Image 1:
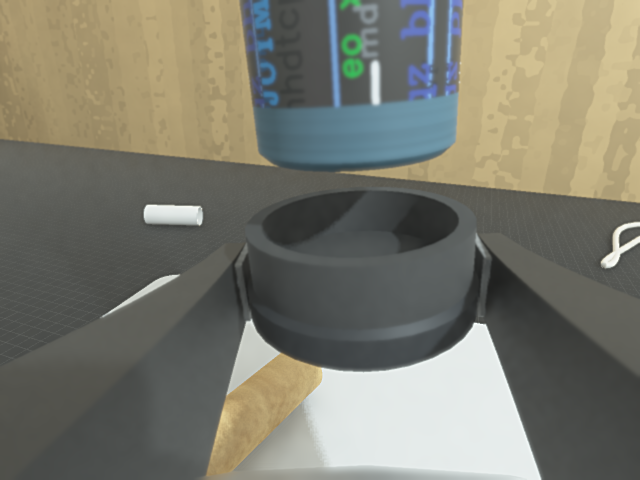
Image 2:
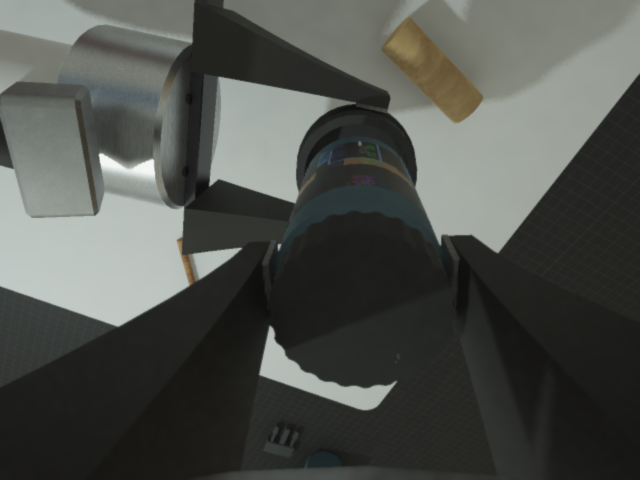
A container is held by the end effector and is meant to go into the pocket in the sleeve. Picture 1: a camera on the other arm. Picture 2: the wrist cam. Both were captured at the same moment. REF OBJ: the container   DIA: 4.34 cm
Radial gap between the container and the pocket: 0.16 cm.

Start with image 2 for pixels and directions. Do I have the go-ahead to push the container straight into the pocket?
Yes. It's lined up and straight, so slide it straight in.

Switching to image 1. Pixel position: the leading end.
(355, 151)

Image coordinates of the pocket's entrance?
(357, 217)

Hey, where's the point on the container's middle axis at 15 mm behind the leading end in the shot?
(352, 80)

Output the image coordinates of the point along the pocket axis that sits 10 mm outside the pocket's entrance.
(356, 176)

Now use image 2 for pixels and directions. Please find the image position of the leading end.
(356, 188)

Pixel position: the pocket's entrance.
(355, 177)

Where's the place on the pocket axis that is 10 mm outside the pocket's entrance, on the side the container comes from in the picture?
(356, 184)

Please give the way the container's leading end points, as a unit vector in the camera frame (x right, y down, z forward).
[0.07, -0.43, 0.90]

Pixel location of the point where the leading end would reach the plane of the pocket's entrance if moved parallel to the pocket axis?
(355, 177)

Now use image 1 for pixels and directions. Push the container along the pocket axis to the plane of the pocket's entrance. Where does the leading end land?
(357, 217)
